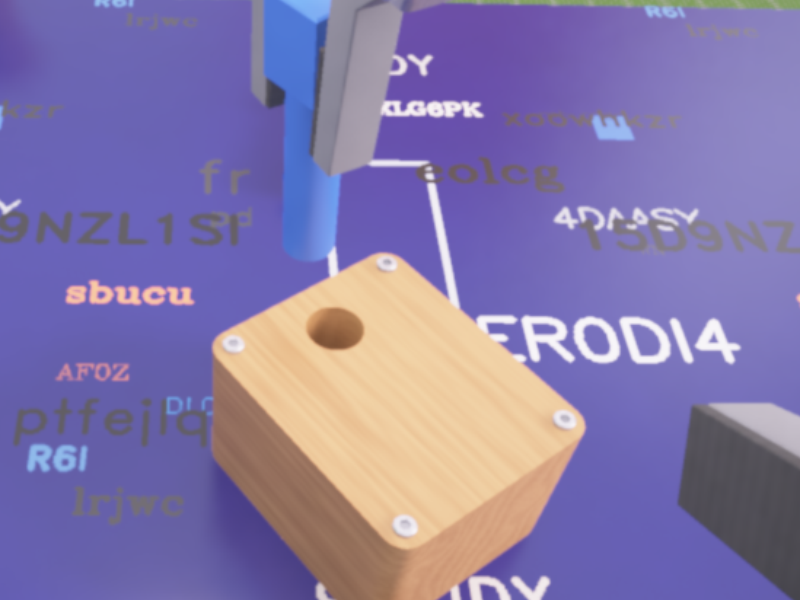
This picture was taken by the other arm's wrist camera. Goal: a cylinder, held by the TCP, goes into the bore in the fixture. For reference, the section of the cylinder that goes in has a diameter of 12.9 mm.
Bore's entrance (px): x=335, y=328
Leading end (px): x=308, y=245
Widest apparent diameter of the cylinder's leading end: 47 px
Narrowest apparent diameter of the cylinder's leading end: 32 px
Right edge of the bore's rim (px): x=364, y=332
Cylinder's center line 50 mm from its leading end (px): x=317, y=64
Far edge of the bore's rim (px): x=337, y=307
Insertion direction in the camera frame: [-0.03, 0.59, 0.81]
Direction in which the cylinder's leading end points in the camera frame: [0.02, 0.58, 0.81]
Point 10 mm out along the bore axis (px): x=339, y=301
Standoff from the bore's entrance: 23 mm
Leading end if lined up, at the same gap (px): x=345, y=264
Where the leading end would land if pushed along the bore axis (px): x=301, y=309
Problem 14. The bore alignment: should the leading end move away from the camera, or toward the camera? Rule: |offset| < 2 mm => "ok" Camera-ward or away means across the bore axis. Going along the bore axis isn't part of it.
Toward
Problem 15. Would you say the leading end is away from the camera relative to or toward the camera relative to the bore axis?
Away
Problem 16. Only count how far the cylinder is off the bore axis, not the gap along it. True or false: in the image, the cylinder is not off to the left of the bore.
False
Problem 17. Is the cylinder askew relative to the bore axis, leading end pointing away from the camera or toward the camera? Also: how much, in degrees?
Away, 1.0°
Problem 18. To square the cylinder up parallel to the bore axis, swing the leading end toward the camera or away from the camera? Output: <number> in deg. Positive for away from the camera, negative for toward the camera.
-1.0
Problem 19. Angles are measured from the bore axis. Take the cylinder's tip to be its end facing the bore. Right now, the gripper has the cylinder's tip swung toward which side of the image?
Right
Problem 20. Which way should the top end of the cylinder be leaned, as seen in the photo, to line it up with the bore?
Right
